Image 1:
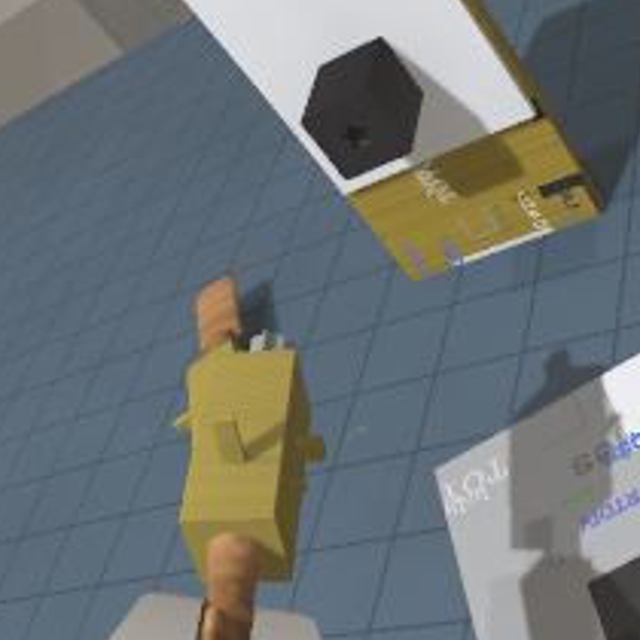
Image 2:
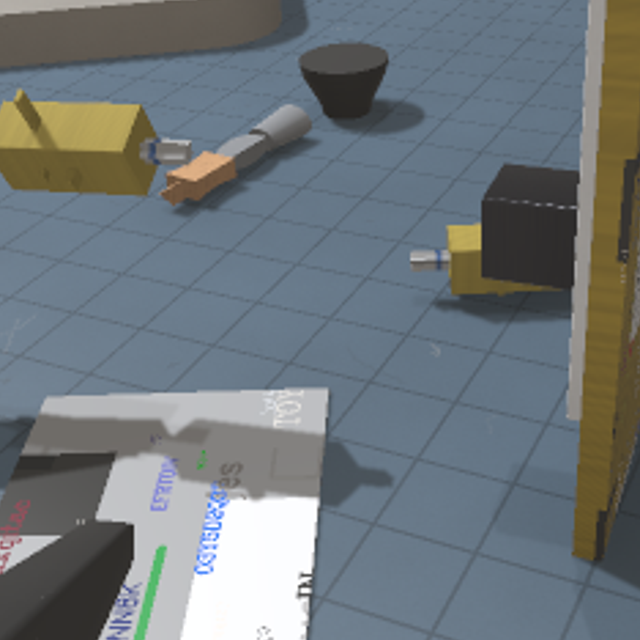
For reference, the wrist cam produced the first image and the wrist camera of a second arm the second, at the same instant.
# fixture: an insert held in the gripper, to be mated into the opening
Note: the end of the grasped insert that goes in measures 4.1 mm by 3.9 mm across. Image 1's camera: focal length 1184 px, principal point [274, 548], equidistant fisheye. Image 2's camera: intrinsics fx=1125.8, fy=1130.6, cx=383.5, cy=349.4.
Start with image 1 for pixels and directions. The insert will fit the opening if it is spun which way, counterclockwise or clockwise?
counterclockwise
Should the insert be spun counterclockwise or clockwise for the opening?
Counterclockwise
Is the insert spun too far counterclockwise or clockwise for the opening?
Clockwise
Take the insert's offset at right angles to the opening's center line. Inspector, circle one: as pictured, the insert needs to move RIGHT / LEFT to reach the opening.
Right
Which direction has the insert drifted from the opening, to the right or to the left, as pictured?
It has drifted to the left.
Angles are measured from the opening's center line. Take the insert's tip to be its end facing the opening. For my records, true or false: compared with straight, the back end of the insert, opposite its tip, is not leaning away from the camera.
True
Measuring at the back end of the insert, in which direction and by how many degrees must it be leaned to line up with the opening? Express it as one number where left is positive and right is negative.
+5.1°
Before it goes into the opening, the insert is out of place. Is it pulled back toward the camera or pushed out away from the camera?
Pulled back
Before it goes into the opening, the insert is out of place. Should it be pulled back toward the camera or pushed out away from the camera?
Pushed out
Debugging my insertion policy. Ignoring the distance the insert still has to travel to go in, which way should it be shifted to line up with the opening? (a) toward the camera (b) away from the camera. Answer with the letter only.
b
